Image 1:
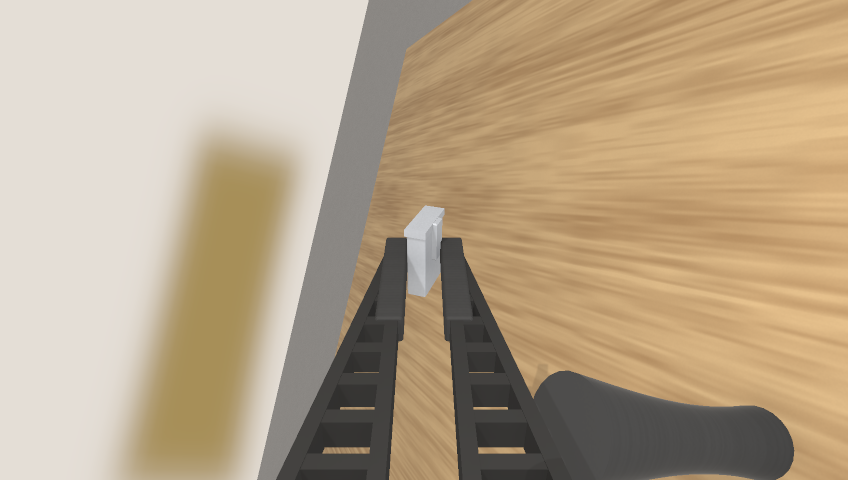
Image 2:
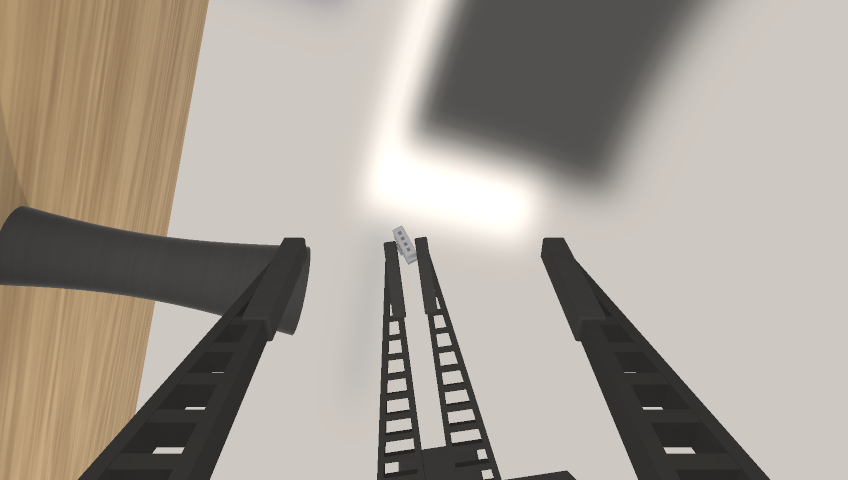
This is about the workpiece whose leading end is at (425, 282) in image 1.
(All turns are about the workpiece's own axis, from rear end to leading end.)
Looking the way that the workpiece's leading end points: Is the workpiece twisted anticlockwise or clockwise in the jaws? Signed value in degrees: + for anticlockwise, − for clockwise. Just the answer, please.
-20
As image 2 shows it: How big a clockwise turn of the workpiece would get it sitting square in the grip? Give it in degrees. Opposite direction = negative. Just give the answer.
20
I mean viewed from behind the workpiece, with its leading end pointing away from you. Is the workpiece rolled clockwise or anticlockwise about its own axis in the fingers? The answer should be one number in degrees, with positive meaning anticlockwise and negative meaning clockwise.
-20
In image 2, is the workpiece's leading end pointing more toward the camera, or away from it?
Toward
